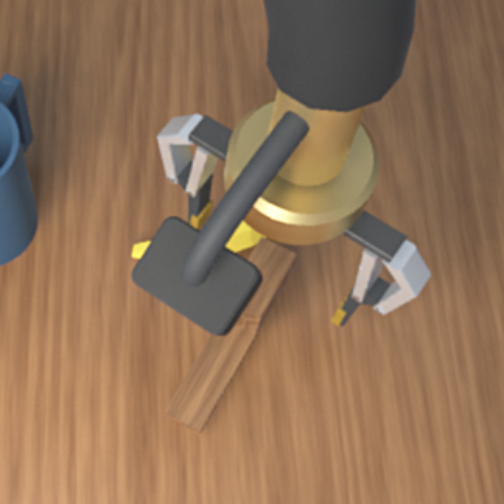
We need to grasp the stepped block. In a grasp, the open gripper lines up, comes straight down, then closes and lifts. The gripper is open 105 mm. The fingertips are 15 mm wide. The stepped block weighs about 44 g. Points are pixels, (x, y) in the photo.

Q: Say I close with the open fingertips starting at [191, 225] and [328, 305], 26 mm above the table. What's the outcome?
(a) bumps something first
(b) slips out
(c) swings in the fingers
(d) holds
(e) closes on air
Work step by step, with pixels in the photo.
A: Way in: clear.
The fingers overlap it by 16 mm from their tips.
Width at the pads: 27 mm
Once gripped, the pads press on it head-on.
Weight: about 44 g
Center of mass: [245, 310], 29 mm horizontally from the middle of where it's gripped
The pads can hold that.
Answer: d
